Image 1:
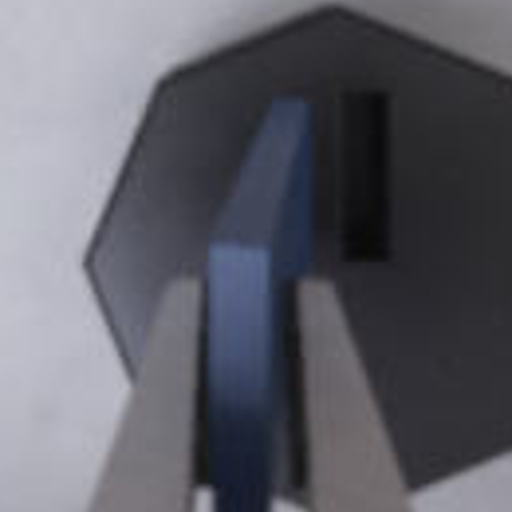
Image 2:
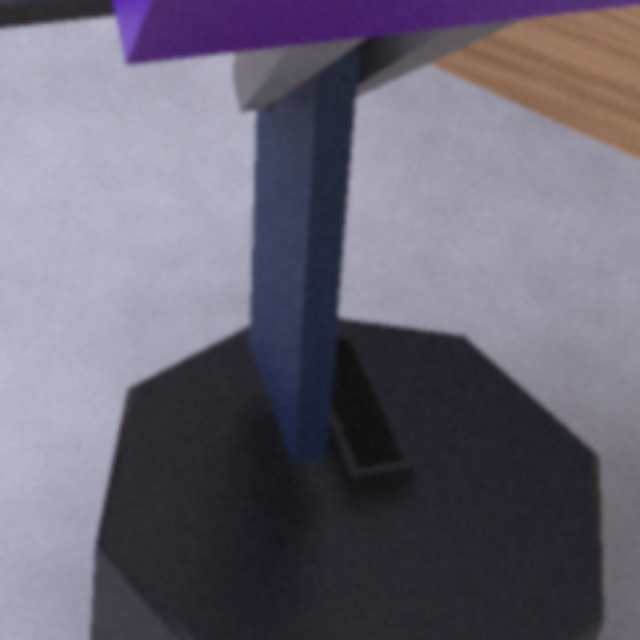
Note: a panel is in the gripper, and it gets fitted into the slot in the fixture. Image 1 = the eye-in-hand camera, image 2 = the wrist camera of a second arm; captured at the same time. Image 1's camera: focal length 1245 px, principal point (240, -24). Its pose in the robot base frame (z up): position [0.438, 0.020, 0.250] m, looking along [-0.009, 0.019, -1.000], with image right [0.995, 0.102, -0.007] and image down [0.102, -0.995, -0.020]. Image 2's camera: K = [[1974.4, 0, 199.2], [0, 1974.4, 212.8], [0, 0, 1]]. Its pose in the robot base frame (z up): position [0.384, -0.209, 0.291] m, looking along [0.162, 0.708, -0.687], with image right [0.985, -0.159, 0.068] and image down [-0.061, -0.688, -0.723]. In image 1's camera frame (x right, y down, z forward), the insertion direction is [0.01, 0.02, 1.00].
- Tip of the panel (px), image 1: (293, 177)
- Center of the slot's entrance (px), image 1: (365, 176)
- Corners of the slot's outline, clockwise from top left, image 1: (342, 91), (388, 91), (389, 262), (343, 262)
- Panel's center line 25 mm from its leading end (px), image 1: (283, 215)
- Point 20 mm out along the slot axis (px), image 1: (378, 195)
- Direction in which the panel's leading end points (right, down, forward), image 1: [0.10, -0.05, 0.99]
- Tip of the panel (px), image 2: (286, 399)
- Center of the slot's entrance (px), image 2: (354, 399)
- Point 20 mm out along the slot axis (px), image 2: (369, 315)
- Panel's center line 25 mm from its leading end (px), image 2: (292, 301)
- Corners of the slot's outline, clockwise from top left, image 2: (307, 342), (349, 336), (402, 459), (359, 467)
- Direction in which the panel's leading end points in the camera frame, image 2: [0.00, 0.66, 0.75]
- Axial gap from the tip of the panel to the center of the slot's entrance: 3 mm
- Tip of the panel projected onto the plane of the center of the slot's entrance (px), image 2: (285, 410)
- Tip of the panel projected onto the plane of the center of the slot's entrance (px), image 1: (292, 175)
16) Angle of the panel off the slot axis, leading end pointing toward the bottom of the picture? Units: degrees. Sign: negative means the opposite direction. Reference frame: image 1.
-4
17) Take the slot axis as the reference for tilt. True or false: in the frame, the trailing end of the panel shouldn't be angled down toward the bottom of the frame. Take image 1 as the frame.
True
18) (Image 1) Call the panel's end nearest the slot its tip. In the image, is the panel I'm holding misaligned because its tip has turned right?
Yes
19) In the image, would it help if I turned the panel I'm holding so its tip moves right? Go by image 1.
No
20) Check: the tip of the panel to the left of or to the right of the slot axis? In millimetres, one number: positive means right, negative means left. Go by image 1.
-12
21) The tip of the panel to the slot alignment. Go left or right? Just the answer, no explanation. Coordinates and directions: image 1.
Right
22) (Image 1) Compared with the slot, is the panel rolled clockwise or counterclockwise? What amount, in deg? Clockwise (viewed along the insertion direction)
0 deg
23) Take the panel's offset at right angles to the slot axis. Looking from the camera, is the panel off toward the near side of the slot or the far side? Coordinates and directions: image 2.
Near side
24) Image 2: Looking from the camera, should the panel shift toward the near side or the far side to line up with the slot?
Far side
